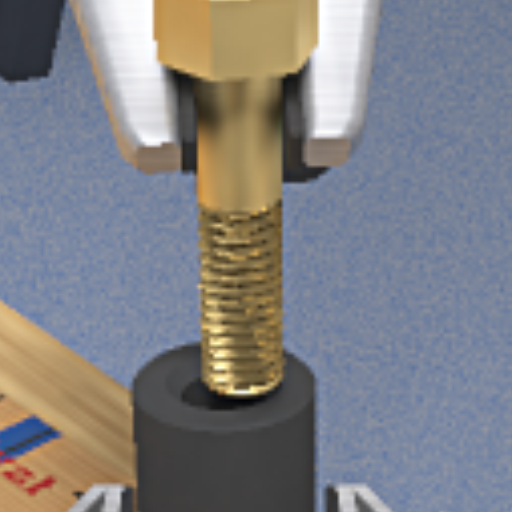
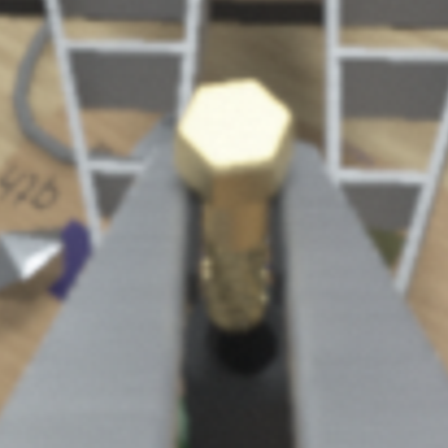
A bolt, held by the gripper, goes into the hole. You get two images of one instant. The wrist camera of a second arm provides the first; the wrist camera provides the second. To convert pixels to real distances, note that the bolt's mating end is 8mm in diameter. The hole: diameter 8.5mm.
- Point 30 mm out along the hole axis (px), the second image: [248, 207]
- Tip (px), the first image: [242, 376]
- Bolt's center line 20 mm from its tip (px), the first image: [239, 179]
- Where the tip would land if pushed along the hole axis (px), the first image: [243, 399]
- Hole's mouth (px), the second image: [247, 339]
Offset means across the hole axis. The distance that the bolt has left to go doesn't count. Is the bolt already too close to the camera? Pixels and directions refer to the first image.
Yes
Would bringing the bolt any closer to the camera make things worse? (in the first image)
Yes
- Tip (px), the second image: [235, 304]
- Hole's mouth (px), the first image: [223, 381]
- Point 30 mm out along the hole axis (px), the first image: [216, 83]
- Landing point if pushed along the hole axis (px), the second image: [235, 313]
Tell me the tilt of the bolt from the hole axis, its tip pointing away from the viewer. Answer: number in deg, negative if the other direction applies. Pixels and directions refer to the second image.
0
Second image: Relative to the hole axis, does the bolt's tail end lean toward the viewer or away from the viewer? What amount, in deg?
0°
